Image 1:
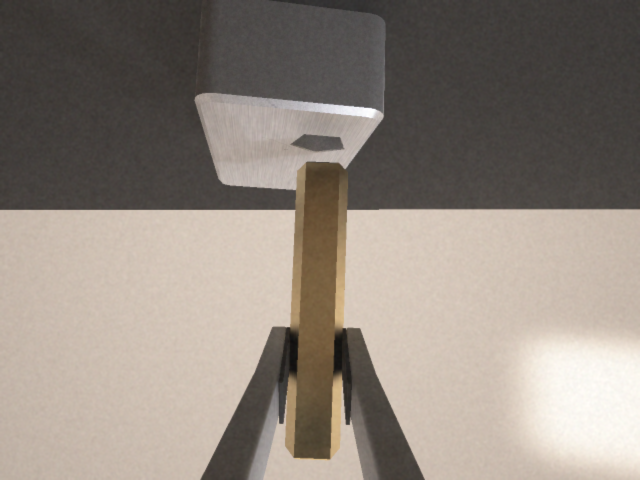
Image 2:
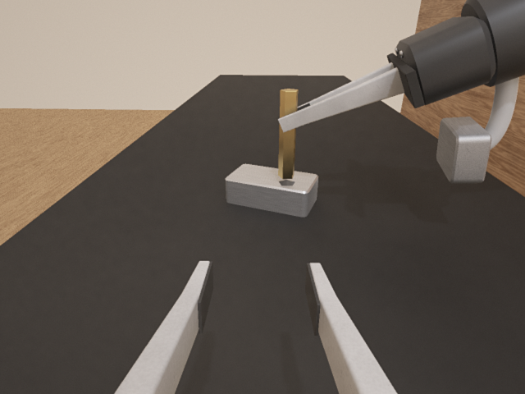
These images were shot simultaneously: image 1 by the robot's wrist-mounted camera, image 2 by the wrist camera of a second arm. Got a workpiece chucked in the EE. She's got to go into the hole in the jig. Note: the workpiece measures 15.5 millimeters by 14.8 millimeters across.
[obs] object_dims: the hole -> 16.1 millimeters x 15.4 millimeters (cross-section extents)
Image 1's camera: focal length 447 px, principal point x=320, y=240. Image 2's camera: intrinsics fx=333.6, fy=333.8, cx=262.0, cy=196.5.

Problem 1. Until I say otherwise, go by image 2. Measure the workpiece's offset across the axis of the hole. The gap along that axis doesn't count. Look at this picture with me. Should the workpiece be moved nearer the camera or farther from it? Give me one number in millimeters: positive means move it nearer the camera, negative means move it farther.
-1.4 mm
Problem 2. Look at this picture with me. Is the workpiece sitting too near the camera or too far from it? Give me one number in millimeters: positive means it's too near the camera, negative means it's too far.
+1.4 mm
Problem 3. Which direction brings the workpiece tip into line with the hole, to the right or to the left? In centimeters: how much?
0.07 cm right
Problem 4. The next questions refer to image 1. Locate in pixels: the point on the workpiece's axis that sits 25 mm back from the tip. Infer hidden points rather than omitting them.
x=319, y=251
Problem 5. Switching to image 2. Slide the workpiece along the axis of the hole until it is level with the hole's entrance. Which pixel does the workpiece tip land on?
x=286, y=183
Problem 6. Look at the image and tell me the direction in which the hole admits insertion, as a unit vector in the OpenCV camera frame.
[0.00, 0.89, 0.45]
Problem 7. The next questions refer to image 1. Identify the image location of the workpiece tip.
x=322, y=168
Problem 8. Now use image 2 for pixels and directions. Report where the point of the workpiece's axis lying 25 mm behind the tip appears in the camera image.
x=287, y=151
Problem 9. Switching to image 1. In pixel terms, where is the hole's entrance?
x=318, y=144
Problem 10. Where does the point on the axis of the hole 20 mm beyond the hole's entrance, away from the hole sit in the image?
x=316, y=209
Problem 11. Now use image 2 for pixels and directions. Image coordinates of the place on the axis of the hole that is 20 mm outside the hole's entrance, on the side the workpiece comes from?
x=287, y=163
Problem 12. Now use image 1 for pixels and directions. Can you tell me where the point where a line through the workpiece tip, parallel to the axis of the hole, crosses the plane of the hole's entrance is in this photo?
x=323, y=144
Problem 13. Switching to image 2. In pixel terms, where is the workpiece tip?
x=286, y=176
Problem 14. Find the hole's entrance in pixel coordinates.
x=286, y=182
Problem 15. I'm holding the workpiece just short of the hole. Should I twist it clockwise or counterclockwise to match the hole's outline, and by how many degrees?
Clockwise, 8 degrees.
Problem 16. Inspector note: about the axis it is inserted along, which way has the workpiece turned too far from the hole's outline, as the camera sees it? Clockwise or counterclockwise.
counterclockwise
